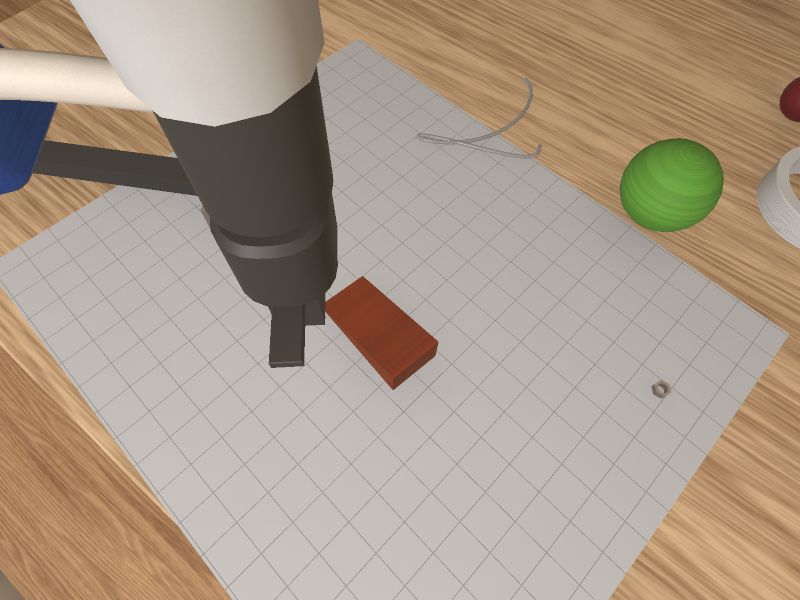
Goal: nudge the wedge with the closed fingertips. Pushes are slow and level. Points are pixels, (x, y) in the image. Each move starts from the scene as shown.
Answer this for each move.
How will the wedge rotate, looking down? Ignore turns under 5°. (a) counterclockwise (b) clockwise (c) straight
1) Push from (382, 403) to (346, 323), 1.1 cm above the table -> b
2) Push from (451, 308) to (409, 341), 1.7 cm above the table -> b
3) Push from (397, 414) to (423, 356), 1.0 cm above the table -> a
